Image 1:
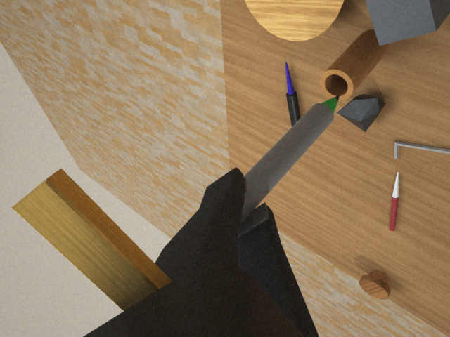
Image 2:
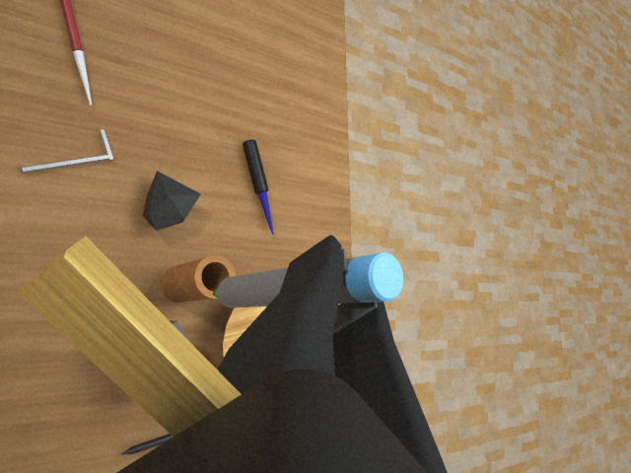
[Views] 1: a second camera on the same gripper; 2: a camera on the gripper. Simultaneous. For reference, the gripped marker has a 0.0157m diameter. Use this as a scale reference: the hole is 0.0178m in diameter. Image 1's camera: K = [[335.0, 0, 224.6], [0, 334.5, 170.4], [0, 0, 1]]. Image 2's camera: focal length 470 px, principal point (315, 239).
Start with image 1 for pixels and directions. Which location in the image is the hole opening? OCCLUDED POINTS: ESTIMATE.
(336, 85)

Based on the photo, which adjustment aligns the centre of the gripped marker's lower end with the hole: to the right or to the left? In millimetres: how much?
6.2 mm left

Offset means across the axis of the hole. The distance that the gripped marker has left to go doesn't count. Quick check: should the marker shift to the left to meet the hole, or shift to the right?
It should shift to the left.

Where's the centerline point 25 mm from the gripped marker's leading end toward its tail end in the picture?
(318, 117)

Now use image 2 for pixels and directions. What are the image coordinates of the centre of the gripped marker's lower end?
(214, 293)

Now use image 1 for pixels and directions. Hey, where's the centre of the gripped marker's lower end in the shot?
(338, 96)

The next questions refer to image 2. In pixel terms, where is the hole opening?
(215, 276)

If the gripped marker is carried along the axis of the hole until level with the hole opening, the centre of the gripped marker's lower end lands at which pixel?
(197, 296)

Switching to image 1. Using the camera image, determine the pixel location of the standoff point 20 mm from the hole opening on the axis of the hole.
(322, 100)

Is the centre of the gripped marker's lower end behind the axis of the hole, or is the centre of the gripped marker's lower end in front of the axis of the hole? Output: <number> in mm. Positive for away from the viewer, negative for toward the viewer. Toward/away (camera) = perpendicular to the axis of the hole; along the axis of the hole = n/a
-15.0

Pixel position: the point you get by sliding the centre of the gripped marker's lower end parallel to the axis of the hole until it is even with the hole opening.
(354, 77)

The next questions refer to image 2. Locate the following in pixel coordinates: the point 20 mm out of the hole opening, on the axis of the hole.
(229, 273)

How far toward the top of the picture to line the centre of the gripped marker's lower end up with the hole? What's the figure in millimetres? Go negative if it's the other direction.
9.5

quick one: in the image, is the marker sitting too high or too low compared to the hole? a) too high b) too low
b

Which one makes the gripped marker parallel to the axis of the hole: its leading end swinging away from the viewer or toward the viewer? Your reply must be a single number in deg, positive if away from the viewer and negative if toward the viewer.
1
